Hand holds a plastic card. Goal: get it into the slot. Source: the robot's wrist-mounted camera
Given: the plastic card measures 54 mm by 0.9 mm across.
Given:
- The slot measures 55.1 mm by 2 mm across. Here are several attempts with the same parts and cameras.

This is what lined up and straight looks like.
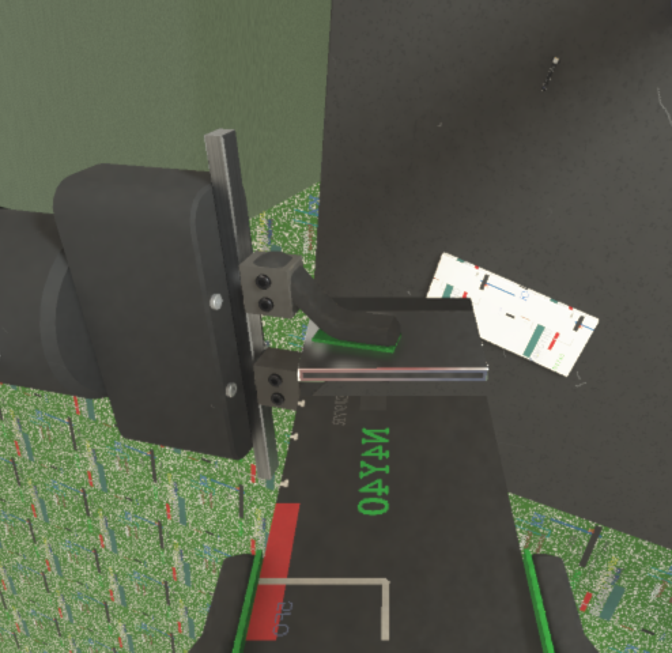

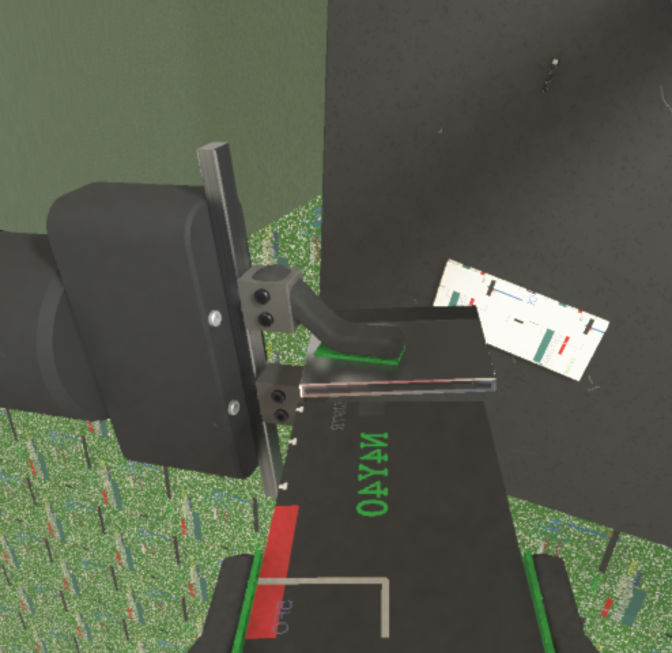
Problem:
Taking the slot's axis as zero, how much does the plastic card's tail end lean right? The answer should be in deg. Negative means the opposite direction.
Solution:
0
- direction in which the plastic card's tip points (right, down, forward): [-0.01, -0.48, 0.88]

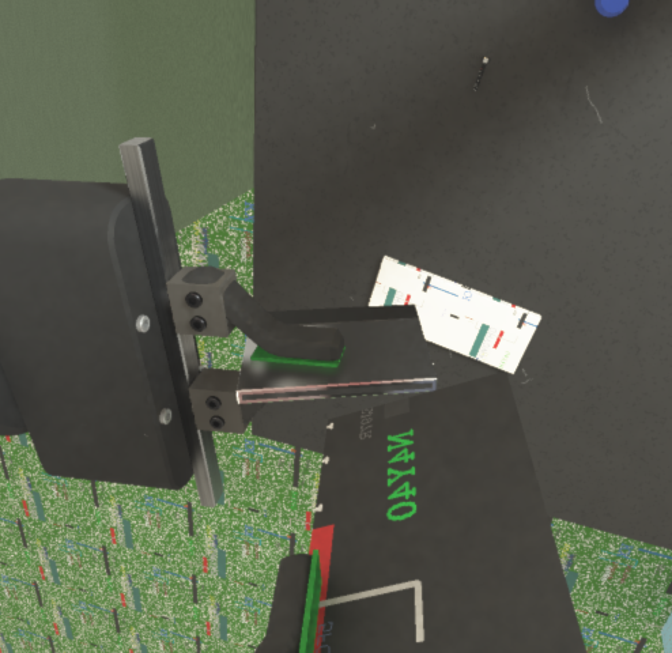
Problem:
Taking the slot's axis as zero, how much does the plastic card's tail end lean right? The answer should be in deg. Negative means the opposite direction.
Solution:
-6
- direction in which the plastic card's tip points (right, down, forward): [0.00, -0.51, 0.86]
